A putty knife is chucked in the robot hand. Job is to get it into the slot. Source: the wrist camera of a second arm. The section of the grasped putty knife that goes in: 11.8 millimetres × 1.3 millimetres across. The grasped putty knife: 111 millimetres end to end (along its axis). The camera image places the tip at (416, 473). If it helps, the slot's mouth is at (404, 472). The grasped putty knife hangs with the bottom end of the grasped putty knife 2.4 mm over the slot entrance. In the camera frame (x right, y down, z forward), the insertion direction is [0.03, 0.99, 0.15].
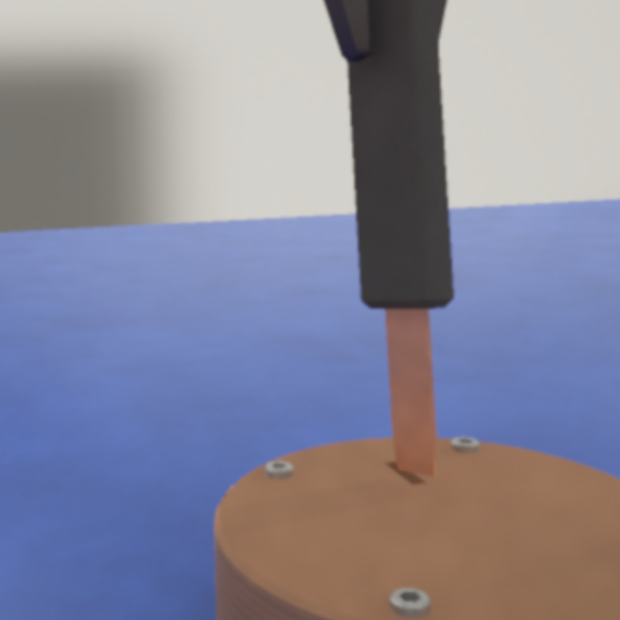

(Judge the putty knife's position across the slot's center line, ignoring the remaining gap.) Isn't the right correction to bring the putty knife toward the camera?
No

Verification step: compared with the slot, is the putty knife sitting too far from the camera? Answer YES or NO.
NO

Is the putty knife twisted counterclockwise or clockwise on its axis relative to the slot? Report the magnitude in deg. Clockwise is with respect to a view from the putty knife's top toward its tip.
20° counterclockwise

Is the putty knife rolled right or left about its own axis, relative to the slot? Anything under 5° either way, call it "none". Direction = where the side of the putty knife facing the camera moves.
right

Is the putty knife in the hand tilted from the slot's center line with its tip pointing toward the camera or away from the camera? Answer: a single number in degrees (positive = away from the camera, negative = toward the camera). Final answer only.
-9

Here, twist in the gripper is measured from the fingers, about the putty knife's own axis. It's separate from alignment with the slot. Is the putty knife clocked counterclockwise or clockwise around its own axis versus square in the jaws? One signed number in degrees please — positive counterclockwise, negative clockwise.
20

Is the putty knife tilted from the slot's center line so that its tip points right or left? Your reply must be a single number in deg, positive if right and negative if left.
4

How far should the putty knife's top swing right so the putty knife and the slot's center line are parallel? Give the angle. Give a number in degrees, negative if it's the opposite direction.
4
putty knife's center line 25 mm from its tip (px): (409, 360)
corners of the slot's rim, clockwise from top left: (384, 463), (397, 461), (426, 482), (413, 484)
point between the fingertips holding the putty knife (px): (389, 58)
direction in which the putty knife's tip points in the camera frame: [0.06, 1.00, -0.01]
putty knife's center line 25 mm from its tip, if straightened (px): (417, 364)
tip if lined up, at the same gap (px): (405, 462)
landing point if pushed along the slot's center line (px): (416, 483)
